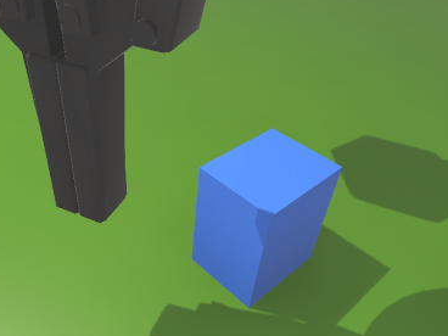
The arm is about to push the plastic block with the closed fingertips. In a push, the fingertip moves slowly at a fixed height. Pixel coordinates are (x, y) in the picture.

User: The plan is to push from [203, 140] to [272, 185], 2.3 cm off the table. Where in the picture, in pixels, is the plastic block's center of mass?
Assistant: [260, 216]

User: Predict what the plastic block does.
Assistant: It slides, and turns clockwise by about 30° (seen from above).
